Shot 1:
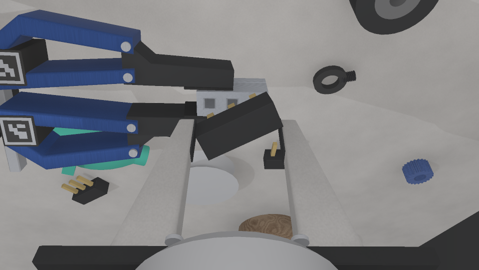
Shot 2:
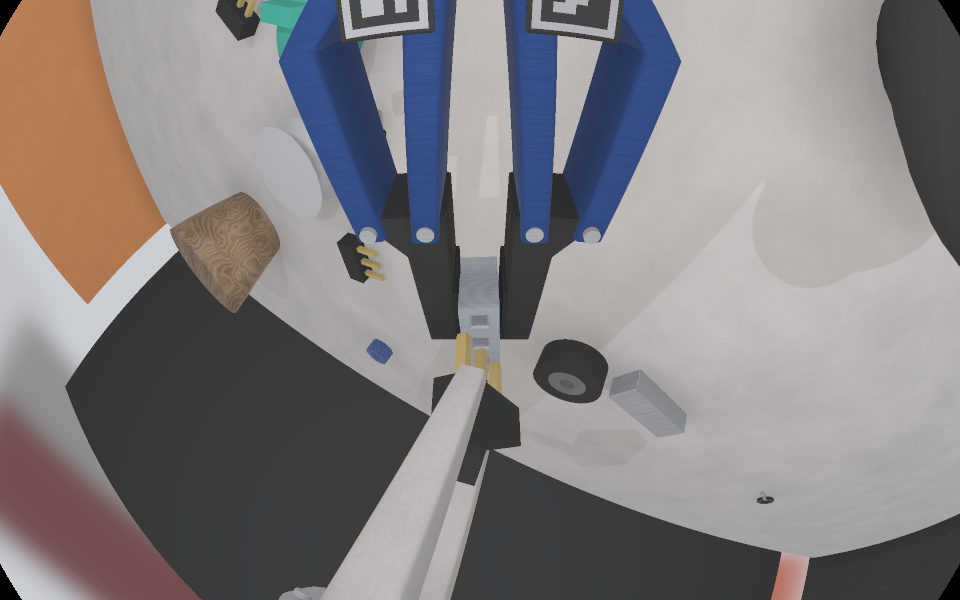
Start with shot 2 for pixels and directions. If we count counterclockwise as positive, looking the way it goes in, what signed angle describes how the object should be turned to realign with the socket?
-25°
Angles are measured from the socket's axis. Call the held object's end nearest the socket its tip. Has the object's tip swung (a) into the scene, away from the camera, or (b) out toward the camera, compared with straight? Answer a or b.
b
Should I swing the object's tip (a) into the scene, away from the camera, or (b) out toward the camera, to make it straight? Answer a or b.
a
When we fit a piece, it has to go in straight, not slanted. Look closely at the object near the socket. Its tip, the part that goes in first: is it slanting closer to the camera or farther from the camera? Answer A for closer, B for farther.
A
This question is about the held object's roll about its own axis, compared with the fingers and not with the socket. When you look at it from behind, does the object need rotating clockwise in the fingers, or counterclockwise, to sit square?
clockwise
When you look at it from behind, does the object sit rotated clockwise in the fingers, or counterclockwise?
counterclockwise
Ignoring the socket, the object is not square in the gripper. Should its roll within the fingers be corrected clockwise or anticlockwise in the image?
Clockwise
